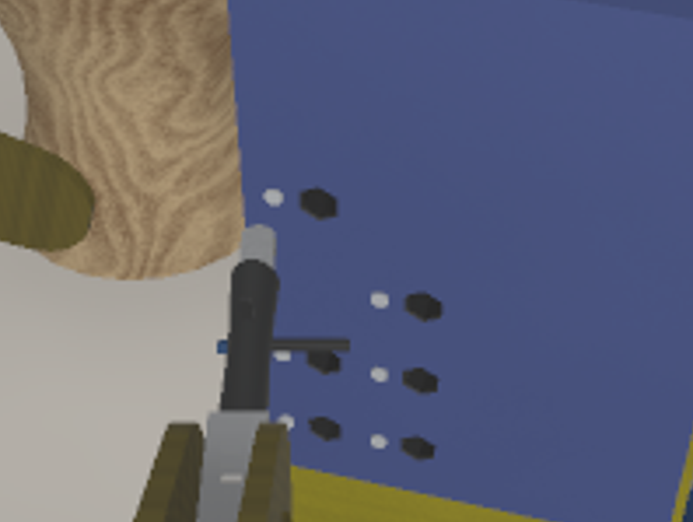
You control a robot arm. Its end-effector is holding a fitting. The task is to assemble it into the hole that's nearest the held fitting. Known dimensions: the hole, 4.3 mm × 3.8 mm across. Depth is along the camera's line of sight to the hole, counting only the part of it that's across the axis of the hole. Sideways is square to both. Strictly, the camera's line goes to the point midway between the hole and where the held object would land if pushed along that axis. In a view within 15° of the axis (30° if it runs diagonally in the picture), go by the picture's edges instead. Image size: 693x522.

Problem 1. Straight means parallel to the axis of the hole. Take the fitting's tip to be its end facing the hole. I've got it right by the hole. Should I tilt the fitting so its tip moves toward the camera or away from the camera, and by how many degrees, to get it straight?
Tip away from the camera, 4°

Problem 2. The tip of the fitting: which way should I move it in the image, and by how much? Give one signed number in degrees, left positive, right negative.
-16°

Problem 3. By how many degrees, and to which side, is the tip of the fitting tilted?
16° to the left

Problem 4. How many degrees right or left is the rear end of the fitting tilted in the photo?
16° right.

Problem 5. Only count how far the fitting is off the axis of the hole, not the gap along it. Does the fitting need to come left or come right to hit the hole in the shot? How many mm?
Right, 4.2 mm

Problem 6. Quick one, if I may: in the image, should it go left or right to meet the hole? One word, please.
right

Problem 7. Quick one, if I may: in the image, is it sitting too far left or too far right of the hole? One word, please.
left

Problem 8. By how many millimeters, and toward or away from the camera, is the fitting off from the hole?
3.6 mm toward the camera.

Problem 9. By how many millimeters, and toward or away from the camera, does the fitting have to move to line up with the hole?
3.6 mm away from the camera.

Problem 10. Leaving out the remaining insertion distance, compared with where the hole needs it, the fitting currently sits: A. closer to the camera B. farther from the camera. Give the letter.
A
